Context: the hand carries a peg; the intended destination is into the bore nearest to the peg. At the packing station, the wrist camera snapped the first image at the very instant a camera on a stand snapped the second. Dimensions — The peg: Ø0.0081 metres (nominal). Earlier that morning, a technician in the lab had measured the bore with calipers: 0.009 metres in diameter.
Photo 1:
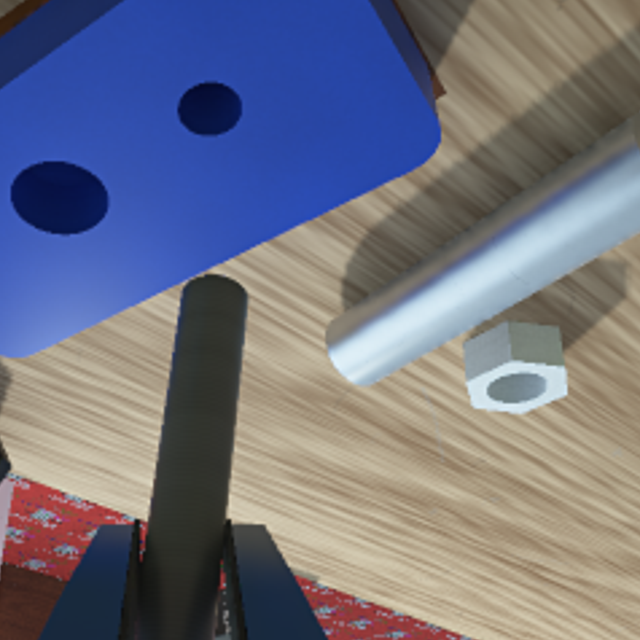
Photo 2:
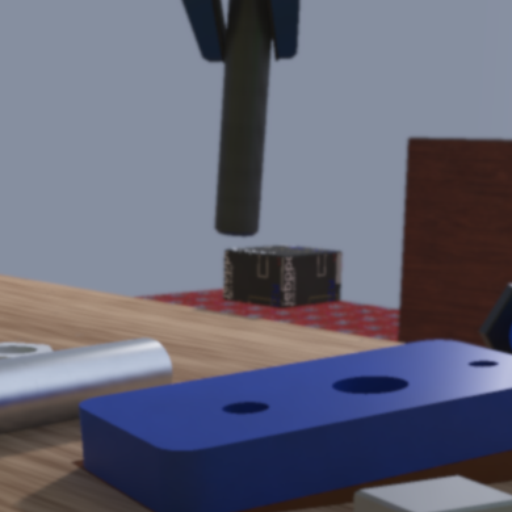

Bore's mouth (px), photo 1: (209, 110)
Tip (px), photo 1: (215, 292)
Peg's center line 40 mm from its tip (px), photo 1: (176, 606)
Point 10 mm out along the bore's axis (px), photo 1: (211, 160)
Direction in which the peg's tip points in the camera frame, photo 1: [0.12, -0.86, 0.49]
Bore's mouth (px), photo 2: (245, 407)
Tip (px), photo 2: (236, 233)
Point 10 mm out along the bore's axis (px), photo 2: (243, 355)
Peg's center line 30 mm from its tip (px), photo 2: (247, 64)
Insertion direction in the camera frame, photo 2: [0.05, 0.97, 0.24]
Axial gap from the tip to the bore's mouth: 32.7 mm
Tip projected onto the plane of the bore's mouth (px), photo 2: (245, 408)
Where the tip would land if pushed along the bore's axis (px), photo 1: (210, 109)
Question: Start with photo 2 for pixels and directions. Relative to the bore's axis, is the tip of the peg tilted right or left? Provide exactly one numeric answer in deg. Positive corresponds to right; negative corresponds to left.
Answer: -7
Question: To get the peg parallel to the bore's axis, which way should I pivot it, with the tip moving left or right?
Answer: Right
